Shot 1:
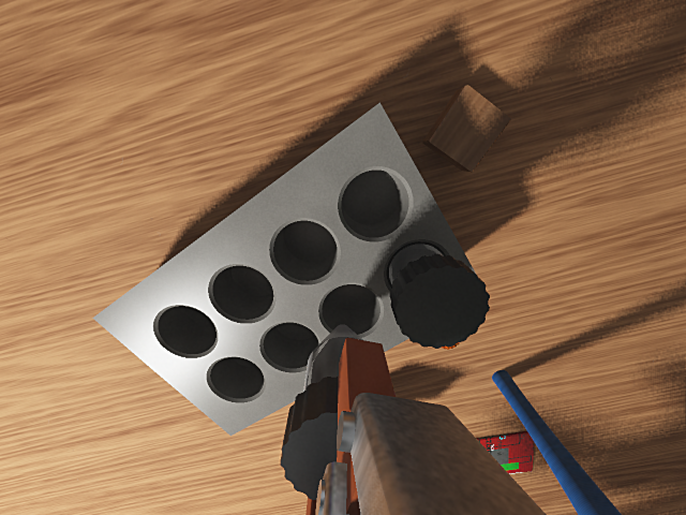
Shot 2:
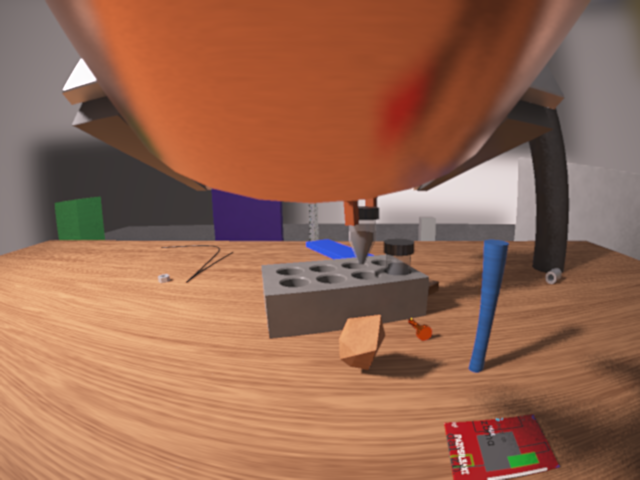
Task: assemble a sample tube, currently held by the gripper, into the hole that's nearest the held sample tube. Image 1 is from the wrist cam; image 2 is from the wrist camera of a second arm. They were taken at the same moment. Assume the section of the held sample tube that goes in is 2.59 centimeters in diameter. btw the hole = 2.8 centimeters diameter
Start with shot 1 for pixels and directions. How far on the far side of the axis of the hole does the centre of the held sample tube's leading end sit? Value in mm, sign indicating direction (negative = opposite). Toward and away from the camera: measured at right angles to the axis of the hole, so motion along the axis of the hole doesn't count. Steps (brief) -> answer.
Shot 1: leading end at (342, 330), hole at (351, 312)
Shot 2: leading end at (361, 263), hole at (366, 274)
Let g be the gap along the axis, d the offset away from shot 1's camera, and s the offset to the right in shot 1
s ≈ -4.4 mm
In shot 1 it looks 7.7 mm out along the axis: 0.53 g + 0.85 d + 0.03 s = 7.7
In shot 2 it looks 11.0 mm out along the axis: 0.95 g - 0.31 d - 0.06 s = 11.0
Solving: g = 11.9 mm, d = 1.8 mm
Answer: 1.8
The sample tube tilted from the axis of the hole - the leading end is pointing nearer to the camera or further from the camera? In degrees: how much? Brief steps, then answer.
If it were straight, the sample tube would be seen about 35° from end-on
It's seen about 33° from end-on
Its back end leans 35 - 33 = 2° nearer to the camera, so its leading end points further from the camera
Answer: 2 degrees further
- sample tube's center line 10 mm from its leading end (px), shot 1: (342, 345)
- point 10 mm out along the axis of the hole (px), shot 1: (352, 324)
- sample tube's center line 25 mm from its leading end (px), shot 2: (362, 238)
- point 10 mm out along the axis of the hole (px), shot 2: (366, 265)
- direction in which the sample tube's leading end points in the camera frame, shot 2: [-0.01, 0.99, 0.17]
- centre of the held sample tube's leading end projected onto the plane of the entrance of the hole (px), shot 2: (361, 274)
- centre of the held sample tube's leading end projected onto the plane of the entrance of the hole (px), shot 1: (342, 315)
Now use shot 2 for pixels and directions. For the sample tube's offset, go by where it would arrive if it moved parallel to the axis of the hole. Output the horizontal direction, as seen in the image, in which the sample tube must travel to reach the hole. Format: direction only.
right
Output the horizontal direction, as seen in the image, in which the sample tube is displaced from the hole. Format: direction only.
left
